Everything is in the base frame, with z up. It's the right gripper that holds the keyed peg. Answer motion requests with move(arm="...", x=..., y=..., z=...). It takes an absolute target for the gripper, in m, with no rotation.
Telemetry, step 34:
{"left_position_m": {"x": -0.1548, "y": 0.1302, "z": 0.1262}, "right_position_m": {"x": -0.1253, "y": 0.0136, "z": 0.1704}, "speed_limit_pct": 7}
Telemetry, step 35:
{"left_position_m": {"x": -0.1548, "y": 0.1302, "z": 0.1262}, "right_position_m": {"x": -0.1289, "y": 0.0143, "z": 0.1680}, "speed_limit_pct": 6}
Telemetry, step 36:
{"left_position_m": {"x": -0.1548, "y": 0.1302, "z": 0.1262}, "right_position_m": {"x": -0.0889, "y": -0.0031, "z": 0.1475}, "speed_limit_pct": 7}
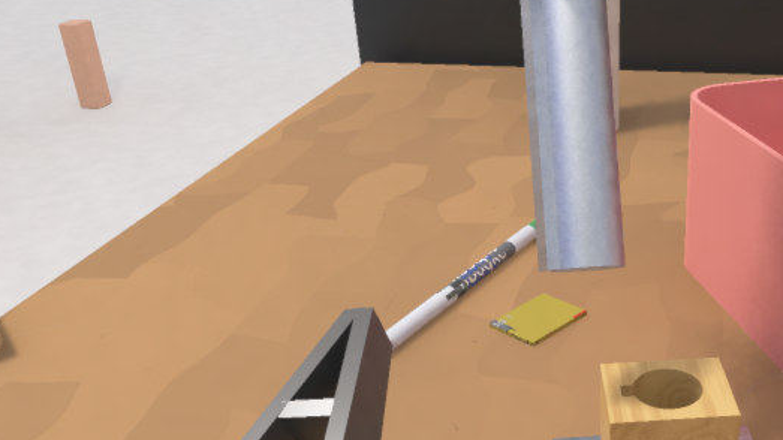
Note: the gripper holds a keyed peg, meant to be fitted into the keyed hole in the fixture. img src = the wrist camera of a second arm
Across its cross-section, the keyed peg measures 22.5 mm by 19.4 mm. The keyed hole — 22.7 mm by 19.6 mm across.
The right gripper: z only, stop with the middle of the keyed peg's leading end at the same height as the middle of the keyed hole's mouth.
move(arm="right", x=-0.0889, y=-0.0031, z=0.1096)
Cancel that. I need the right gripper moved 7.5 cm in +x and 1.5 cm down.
move(arm="right", x=-0.0139, y=-0.0031, z=0.1325)
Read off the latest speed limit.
7%
